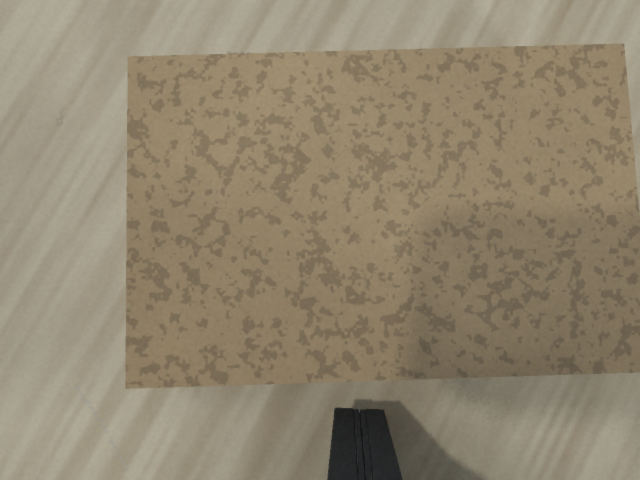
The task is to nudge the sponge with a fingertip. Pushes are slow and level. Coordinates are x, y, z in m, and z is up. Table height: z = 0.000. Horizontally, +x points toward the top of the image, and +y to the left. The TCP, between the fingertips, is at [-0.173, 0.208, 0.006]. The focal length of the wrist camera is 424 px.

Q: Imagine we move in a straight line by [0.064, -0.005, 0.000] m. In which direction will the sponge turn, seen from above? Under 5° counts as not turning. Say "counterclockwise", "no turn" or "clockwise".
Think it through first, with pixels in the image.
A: The push goes from [356, 435] to [378, 151].
In the image, it goes mostly up.
The center of mass is at [374, 219]. Projected to the push's height, it's at [369, 223].
The push's line passes through the center of mass.
Pushing up, through the center of mass, slides it with almost no turn.
Answer: no turn
